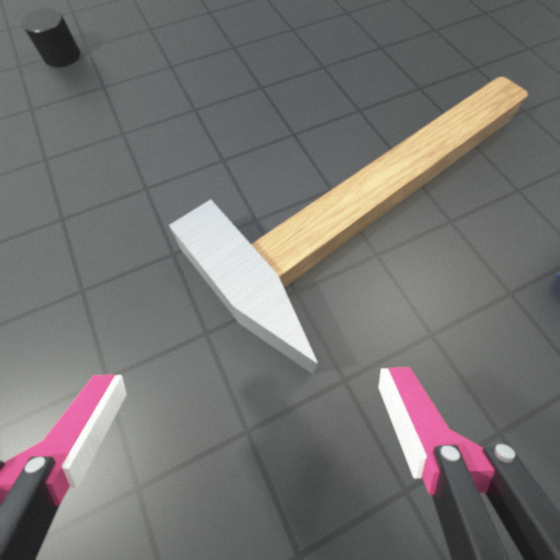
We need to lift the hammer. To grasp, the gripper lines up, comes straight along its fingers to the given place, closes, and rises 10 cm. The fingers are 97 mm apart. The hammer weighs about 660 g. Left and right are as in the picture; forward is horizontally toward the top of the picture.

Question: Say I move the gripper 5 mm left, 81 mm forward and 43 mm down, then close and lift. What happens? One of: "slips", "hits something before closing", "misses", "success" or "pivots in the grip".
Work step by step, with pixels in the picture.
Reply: Open fingertips: (171, 252) and (337, 248)
Their height above the table: 20 mm
Way in: clear.
The fingers overlap it by 20 mm from their tips.
They meet a corner or a slope.
That's too steep for friction to hold.
Answer: slips

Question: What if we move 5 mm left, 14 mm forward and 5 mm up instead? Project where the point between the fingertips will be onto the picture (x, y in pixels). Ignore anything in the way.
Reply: (239, 340)

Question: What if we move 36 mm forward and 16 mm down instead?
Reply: (257, 306)

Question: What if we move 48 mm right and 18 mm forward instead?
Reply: (373, 335)

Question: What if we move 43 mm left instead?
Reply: (140, 381)

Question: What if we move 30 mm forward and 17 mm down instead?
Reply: (257, 320)

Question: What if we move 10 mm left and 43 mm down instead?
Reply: (237, 395)

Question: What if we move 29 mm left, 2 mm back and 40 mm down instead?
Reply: (199, 399)

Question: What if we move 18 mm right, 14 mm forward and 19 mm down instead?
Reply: (297, 354)
